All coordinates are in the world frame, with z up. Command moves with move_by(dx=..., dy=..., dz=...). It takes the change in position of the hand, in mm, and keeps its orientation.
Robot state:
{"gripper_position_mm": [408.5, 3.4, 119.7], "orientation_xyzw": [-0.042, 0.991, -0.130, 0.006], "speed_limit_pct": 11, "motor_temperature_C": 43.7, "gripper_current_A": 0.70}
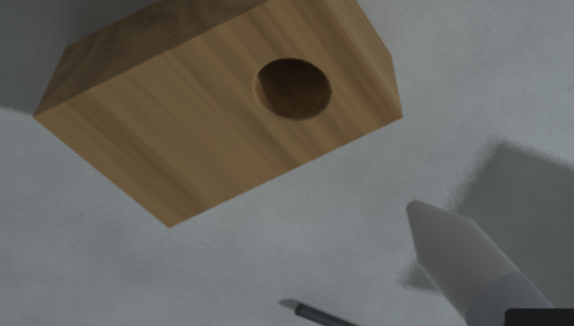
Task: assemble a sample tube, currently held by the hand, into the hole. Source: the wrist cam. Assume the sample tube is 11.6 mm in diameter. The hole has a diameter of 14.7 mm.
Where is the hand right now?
[408.5, 3.4, 119.7]
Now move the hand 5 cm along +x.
move_by(dx=50.0, dy=0.0, dz=0.0)
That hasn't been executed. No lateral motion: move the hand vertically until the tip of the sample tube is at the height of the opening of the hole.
move_by(dx=0.0, dy=0.0, dz=-42.9)
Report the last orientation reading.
[-0.042, 0.991, -0.130, 0.006]
